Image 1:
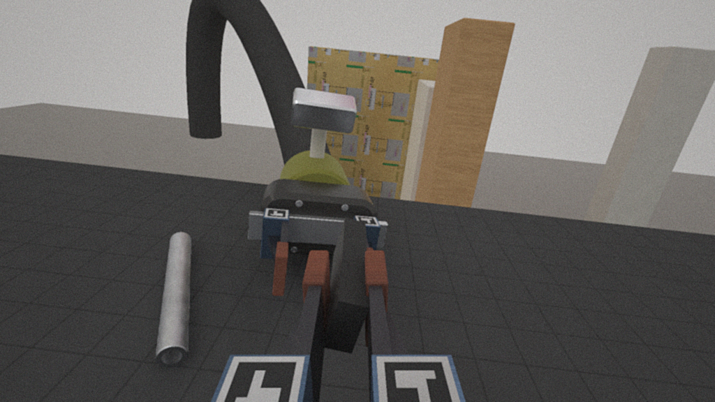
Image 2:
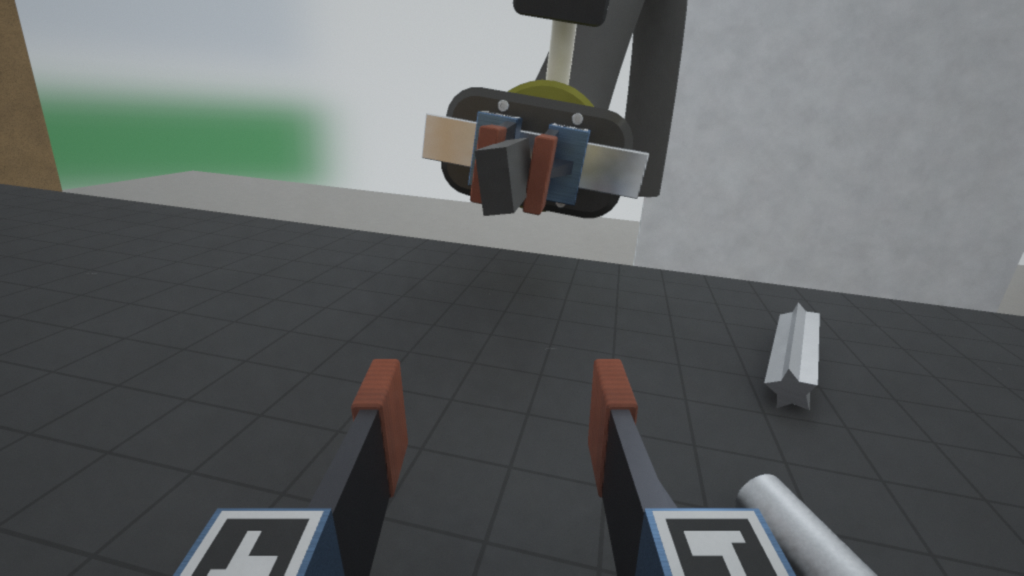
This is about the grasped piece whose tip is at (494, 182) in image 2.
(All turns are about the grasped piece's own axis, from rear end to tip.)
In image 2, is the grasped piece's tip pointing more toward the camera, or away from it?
toward

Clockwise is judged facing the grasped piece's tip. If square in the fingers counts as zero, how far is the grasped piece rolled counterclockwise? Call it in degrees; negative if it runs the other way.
+16
